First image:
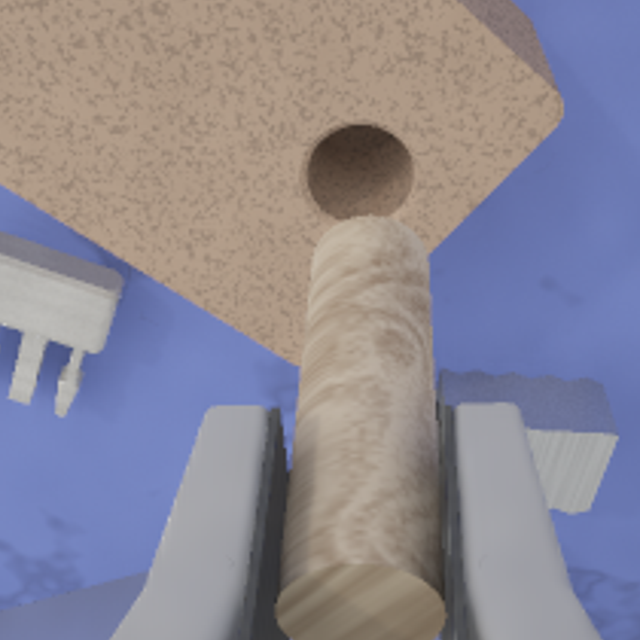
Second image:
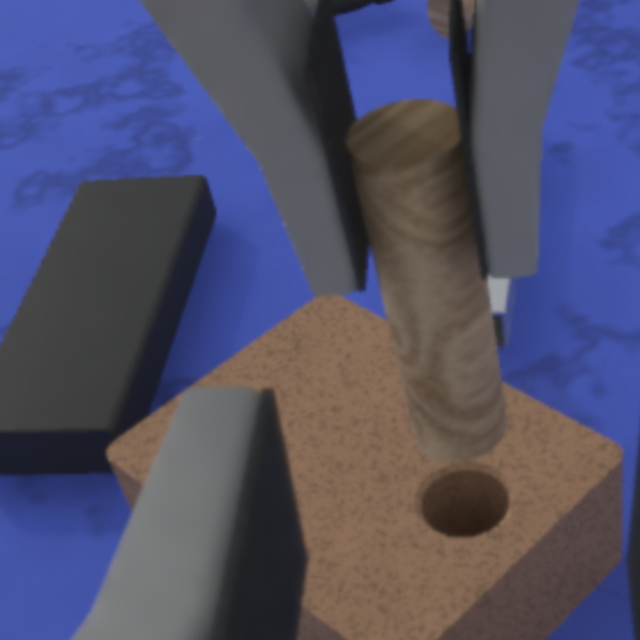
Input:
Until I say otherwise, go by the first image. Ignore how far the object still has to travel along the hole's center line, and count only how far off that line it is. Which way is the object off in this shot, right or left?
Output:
It's off to the right.
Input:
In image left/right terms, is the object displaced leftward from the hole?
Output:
No
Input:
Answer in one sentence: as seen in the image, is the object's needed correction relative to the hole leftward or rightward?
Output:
Its needed correction is leftward.
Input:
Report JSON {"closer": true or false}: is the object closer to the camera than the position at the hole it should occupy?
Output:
{"closer": false}
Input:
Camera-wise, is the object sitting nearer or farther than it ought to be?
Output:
farther
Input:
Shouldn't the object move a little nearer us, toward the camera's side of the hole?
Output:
Yes
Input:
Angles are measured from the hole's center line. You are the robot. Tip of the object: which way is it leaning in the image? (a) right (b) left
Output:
a
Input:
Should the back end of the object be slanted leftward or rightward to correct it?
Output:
It should be slanted rightward.
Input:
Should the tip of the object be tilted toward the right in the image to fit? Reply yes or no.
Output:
no
